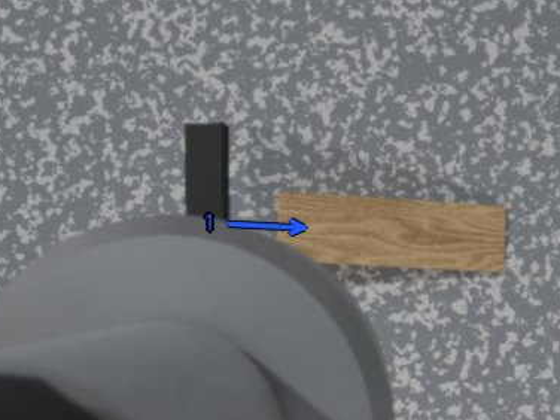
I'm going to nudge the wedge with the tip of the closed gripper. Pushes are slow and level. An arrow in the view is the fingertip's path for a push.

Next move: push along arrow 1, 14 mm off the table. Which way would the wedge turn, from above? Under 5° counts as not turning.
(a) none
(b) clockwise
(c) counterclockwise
a
